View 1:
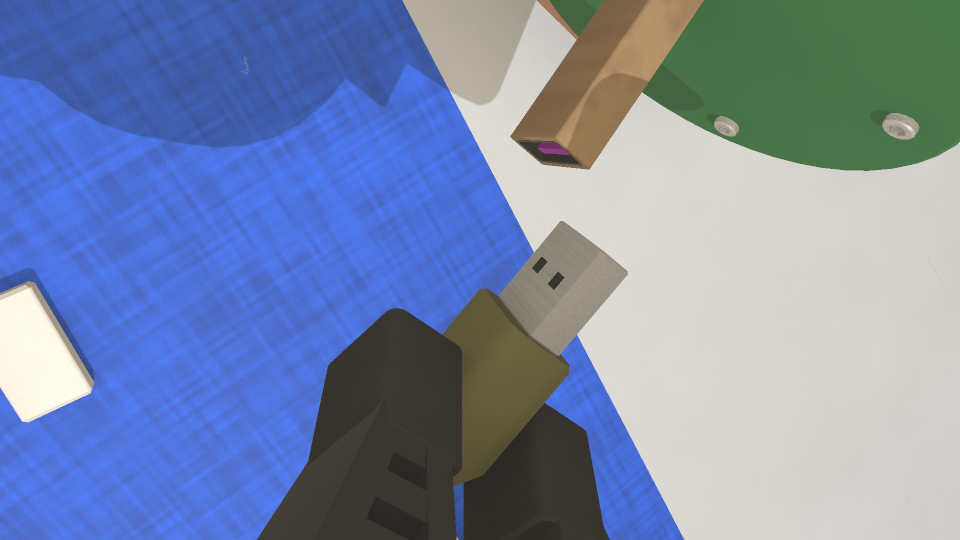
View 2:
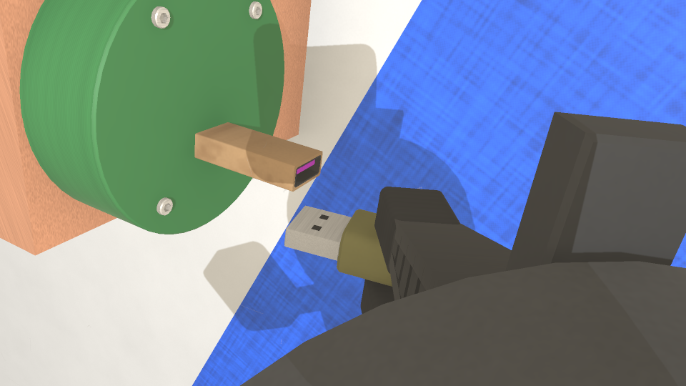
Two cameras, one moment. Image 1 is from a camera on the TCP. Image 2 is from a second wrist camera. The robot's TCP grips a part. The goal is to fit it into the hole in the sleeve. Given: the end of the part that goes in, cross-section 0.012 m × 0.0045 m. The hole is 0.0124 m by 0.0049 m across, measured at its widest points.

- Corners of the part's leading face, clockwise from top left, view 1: (560, 218), (602, 250), (630, 273), (585, 240)
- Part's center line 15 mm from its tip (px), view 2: (360, 242)
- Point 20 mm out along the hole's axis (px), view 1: (471, 264)
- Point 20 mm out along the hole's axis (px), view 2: (375, 193)

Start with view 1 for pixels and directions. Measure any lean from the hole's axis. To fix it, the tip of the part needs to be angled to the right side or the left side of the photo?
It needs to be angled to the left side.

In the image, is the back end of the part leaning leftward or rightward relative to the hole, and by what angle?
Leftward, 5°
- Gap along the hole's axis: 12 mm
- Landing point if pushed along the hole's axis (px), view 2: (248, 207)

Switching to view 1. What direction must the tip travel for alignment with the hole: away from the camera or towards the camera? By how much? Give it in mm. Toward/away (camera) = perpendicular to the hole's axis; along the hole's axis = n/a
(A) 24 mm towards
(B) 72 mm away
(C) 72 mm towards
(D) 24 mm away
D

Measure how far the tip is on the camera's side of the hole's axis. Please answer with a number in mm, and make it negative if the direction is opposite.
24
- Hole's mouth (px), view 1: (548, 152)
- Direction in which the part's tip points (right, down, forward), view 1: [0.63, -0.77, -0.10]

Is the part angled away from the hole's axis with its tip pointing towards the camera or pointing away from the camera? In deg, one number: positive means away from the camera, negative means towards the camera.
-10

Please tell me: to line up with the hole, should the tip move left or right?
Left
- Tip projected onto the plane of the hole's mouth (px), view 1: (652, 156)
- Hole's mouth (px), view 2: (308, 170)
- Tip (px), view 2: (294, 225)
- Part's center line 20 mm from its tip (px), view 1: (481, 378)
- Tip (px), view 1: (593, 244)
